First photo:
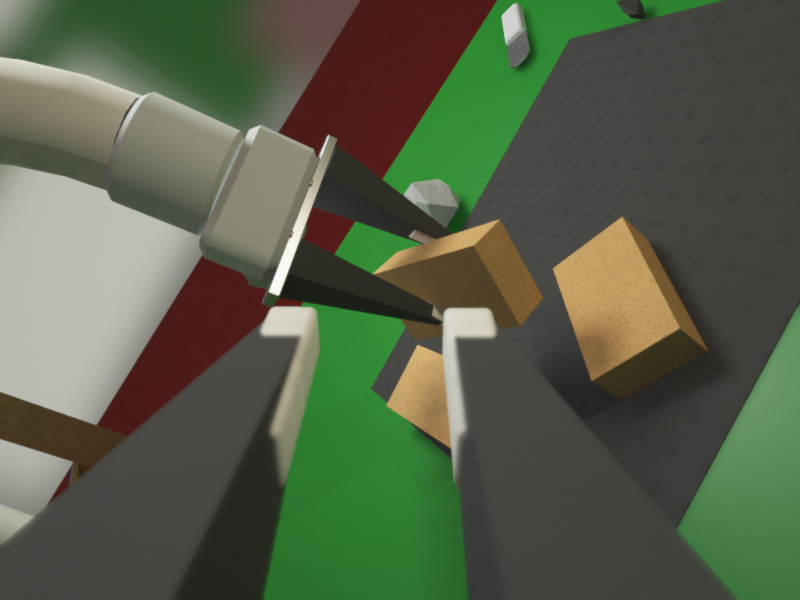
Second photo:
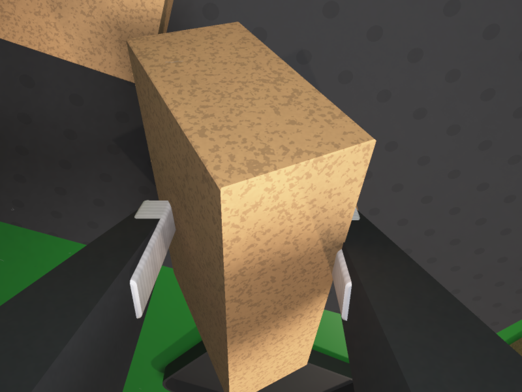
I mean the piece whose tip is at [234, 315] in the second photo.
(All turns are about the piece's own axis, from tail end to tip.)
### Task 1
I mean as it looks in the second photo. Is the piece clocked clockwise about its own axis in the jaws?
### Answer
No
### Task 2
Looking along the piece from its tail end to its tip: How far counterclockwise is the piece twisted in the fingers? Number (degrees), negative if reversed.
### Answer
28
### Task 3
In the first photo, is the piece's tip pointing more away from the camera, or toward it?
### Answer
Toward
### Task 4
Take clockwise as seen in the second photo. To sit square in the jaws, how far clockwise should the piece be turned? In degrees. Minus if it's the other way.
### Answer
28
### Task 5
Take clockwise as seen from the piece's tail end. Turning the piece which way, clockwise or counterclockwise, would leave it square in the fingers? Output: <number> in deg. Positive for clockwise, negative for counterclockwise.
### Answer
28
